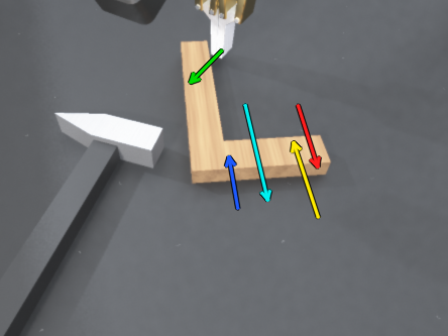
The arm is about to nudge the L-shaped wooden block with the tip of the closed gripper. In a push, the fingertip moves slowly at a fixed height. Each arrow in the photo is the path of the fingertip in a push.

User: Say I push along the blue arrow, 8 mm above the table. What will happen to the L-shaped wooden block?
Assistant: It slides along with almost no turn.
